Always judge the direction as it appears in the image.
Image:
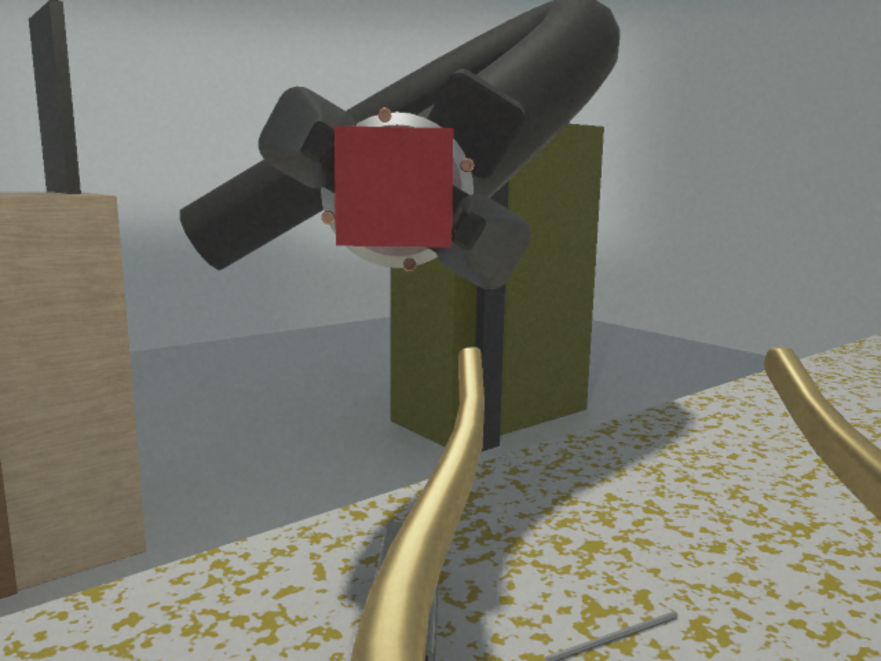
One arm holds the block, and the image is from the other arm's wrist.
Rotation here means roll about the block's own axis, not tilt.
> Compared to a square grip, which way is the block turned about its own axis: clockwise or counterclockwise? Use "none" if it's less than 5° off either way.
counterclockwise

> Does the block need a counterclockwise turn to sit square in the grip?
no
